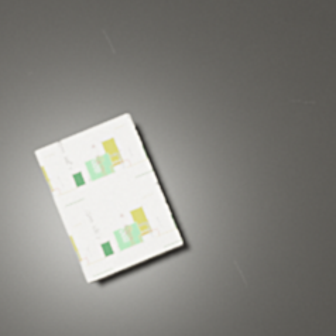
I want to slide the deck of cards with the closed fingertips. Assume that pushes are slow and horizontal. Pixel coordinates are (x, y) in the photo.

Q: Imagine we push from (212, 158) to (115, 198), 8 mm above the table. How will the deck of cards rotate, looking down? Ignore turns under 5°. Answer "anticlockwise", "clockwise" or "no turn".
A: no turn
